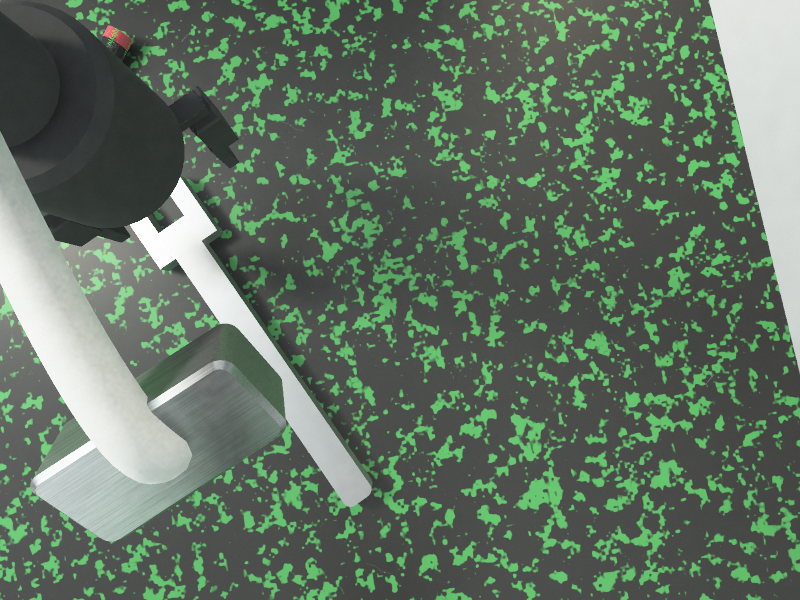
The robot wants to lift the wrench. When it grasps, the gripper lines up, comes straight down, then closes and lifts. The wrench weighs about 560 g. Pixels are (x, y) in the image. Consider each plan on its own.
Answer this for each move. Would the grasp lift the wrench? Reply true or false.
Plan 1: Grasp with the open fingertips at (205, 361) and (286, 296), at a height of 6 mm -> true
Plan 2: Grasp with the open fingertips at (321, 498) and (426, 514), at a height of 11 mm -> false
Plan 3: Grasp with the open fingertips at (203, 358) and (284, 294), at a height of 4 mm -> true
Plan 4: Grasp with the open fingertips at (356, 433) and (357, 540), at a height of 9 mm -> false
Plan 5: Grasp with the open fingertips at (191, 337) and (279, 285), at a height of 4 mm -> true
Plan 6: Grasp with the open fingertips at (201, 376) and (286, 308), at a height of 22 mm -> false
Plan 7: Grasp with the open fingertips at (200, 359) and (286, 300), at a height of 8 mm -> true
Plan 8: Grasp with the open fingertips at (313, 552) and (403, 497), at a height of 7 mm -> false
